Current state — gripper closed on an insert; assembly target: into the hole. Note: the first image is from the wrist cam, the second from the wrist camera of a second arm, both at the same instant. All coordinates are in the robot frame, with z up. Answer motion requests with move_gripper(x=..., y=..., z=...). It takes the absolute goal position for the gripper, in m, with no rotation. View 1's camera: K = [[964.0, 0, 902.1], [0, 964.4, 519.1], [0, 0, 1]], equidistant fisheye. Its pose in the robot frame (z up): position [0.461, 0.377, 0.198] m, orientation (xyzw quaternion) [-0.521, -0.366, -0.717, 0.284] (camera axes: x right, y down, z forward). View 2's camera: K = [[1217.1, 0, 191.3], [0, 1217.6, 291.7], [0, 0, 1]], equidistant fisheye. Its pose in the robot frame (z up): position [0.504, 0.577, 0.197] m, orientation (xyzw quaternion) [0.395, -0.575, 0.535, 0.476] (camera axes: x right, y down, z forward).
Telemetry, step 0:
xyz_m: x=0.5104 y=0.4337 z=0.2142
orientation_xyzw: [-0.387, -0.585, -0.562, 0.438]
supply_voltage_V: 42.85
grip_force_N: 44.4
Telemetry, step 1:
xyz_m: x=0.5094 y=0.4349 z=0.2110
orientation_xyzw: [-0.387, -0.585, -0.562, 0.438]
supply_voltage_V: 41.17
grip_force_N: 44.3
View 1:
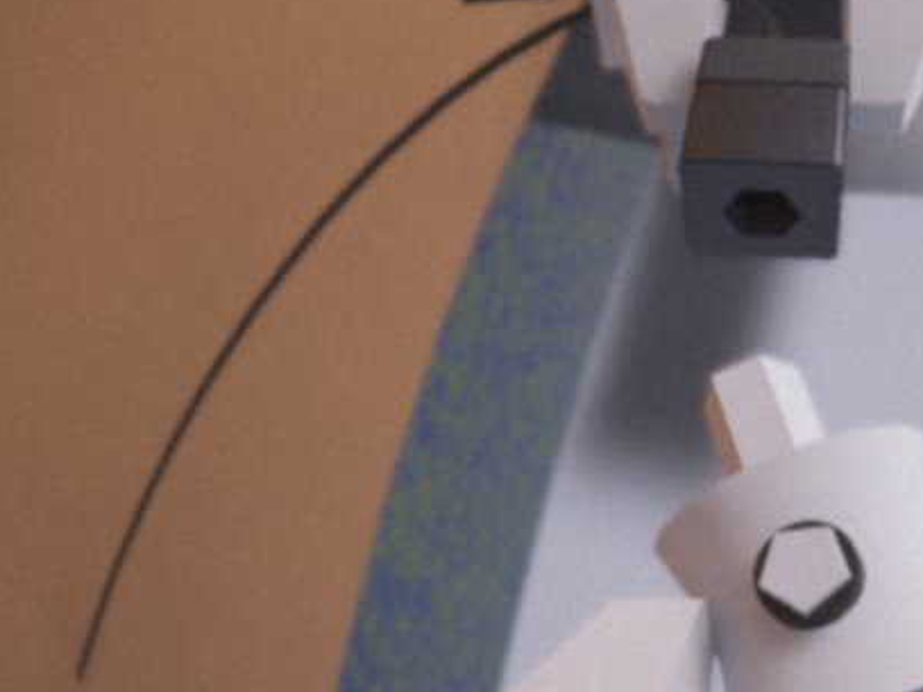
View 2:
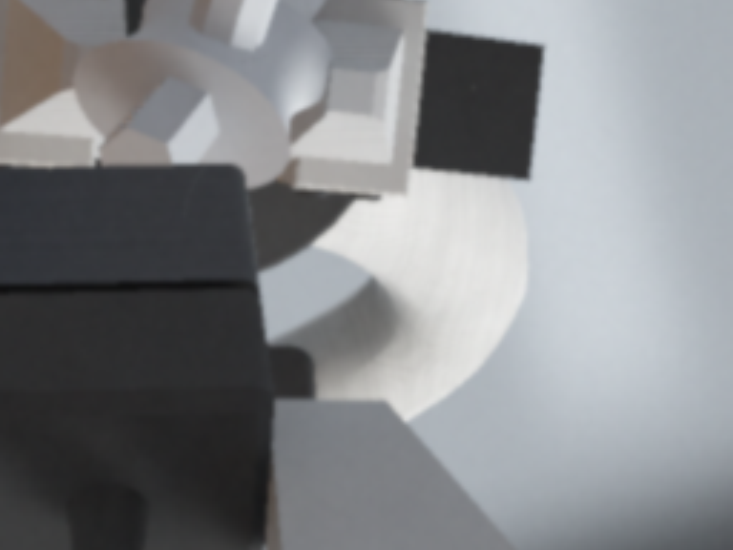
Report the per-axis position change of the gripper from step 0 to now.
x=-0.0010 y=0.0012 z=-0.0032
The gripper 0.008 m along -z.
move_gripper(x=0.5094, y=0.4349, z=0.2030)
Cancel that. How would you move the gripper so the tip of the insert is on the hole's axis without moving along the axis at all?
move_gripper(x=0.5193, y=0.4409, z=0.2115)
